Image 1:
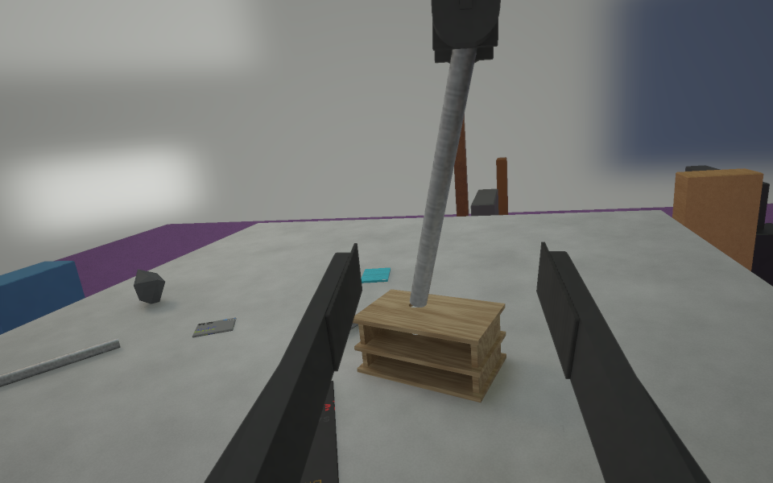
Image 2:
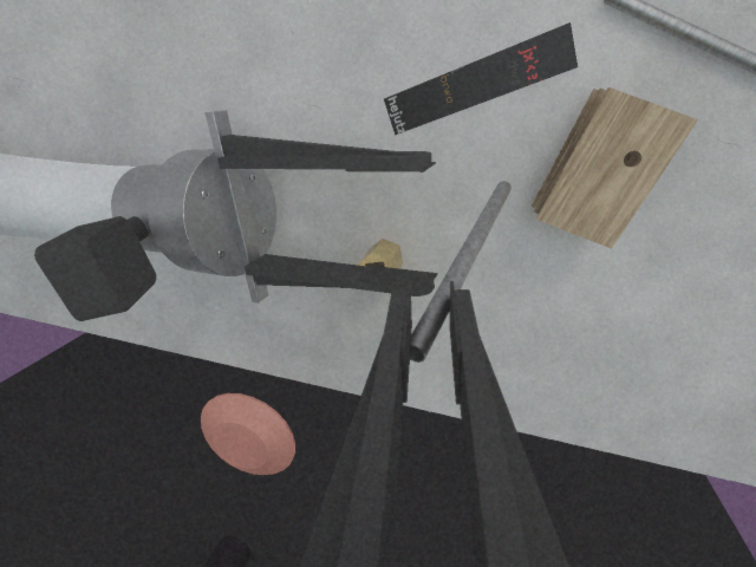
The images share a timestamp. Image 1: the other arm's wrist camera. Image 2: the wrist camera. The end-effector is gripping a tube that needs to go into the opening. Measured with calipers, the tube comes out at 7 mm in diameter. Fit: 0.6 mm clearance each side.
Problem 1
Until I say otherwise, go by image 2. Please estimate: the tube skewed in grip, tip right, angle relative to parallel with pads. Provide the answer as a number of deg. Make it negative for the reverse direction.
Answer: 21
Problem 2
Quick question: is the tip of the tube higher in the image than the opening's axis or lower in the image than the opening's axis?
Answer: lower
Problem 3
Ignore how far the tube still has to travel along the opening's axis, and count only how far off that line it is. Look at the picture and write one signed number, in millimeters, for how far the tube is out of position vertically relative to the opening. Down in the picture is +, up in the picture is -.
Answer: +12 mm
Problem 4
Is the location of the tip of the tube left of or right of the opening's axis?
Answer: left
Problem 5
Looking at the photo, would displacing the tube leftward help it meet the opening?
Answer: No
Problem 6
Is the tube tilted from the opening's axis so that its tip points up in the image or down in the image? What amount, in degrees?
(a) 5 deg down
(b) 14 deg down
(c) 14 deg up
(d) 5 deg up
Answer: c
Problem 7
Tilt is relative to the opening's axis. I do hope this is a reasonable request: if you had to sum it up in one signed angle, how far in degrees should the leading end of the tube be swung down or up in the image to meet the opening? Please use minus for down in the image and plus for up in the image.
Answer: -14°
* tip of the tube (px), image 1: (418, 301)
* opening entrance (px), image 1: (416, 304)
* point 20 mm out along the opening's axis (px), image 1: (413, 270)
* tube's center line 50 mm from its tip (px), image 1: (439, 187)
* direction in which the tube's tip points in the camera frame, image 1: [-0.11, 0.85, 0.51]
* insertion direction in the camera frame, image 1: [0.09, 0.96, 0.26]
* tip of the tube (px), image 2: (503, 187)
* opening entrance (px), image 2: (632, 159)
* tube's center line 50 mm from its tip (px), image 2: (475, 240)
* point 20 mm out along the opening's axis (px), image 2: (646, 165)
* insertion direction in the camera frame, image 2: [0.24, -0.40, 0.88]
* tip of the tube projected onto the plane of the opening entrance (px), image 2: (501, 177)
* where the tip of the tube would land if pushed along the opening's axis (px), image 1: (423, 365)
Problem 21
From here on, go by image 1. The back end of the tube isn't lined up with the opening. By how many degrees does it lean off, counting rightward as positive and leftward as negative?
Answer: +12°
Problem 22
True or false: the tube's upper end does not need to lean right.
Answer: true
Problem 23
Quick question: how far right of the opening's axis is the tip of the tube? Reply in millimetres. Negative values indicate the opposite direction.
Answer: 1
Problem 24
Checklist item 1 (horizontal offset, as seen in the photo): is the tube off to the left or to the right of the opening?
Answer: Right
